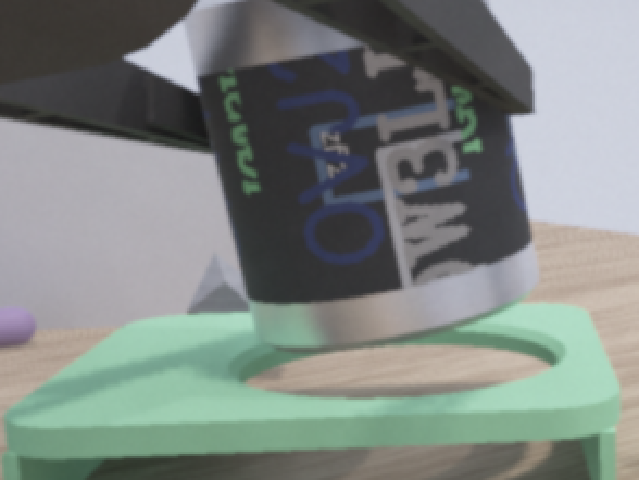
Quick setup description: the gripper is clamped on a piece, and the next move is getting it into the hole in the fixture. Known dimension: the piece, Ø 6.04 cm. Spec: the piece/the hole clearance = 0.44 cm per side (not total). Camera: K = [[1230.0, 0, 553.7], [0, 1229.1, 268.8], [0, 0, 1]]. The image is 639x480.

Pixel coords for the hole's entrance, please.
[400, 354]

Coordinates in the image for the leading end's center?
[401, 311]

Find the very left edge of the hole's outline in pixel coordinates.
[238, 362]

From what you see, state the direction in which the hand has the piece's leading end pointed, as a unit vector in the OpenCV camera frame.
[0.17, 0.96, 0.20]

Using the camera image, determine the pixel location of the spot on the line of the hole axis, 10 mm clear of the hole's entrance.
[398, 309]

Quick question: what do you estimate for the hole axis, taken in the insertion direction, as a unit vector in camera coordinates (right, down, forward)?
[0.02, 0.99, 0.16]

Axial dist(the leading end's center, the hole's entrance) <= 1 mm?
No

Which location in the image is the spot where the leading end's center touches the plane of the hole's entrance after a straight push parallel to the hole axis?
[403, 363]

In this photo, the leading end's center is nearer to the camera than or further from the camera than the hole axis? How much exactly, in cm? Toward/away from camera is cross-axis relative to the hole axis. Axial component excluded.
Nearer, 0.81 cm

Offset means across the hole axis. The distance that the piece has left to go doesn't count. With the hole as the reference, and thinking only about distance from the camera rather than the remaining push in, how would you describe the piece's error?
Closer to the camera than the target

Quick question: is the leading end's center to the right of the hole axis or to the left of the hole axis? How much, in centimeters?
Right, 0.06 cm

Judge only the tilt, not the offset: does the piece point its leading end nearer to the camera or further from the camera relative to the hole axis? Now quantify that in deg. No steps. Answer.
Further, 1 degree

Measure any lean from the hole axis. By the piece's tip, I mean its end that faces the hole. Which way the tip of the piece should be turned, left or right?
It should be turned to the left.

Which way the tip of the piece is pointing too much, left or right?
It points too much to the right.
